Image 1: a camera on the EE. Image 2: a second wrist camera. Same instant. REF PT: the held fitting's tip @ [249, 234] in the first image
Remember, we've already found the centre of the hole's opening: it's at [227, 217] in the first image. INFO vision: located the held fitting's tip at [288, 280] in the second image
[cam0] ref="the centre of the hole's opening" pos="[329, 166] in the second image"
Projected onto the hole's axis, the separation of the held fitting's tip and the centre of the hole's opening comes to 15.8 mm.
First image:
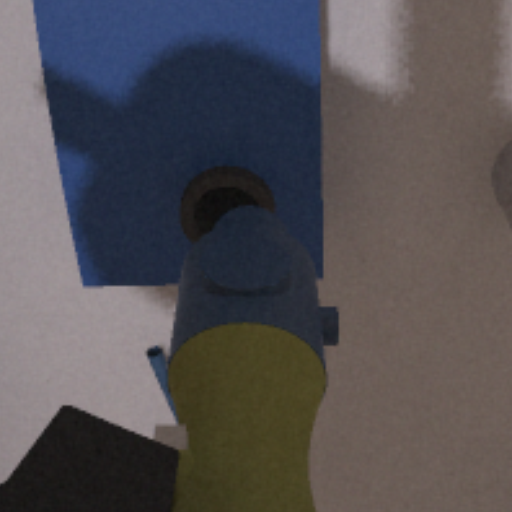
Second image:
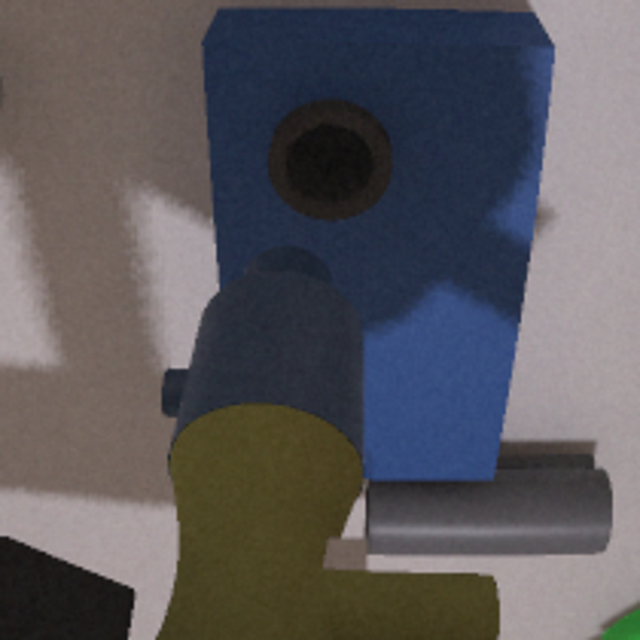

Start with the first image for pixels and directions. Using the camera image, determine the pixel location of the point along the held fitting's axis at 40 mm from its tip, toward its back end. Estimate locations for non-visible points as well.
[245, 450]
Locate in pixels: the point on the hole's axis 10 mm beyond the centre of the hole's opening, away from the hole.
[225, 251]
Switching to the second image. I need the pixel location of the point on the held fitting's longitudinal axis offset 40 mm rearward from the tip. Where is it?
[255, 560]
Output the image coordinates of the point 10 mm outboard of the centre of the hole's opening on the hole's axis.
[327, 206]
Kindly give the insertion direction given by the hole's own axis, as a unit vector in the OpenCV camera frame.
[0.07, -0.50, 0.86]
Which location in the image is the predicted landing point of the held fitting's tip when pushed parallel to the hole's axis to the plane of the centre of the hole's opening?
[297, 211]
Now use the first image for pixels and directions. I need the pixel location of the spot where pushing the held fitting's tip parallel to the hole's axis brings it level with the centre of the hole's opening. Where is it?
[250, 180]
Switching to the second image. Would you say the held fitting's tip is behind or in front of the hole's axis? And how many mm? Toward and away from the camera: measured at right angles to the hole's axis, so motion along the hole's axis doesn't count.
behind, 7.0 mm
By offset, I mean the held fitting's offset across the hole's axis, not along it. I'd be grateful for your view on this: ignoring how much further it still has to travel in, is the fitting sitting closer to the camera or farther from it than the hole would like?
farther
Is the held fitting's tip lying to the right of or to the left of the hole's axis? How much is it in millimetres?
left, 3.6 mm
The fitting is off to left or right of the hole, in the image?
Left
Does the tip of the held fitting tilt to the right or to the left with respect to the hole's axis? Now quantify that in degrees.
left, 0.3°
